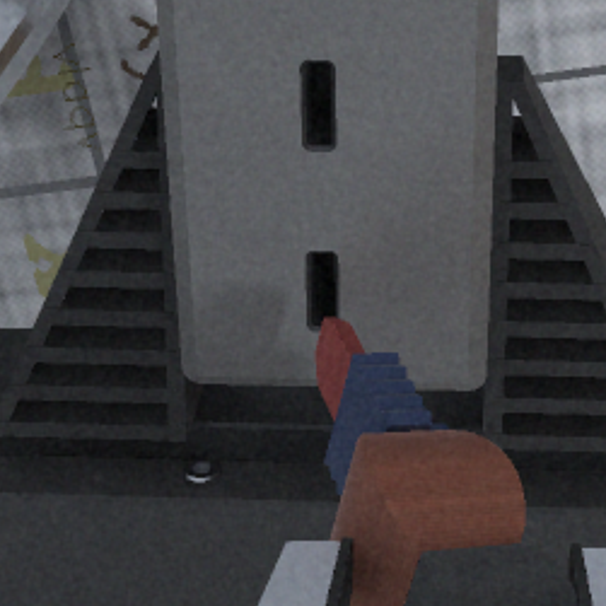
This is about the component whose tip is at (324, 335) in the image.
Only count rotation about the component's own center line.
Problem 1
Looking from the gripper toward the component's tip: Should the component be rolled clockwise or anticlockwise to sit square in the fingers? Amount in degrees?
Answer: 14° anticlockwise

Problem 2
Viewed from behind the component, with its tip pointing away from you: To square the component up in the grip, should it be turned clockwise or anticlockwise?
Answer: anticlockwise

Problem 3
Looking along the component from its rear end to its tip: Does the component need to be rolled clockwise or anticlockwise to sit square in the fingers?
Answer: anticlockwise

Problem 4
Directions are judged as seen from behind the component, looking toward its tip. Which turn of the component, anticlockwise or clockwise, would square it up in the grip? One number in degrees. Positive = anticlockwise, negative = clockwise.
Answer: 14

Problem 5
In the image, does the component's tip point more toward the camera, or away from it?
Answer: away
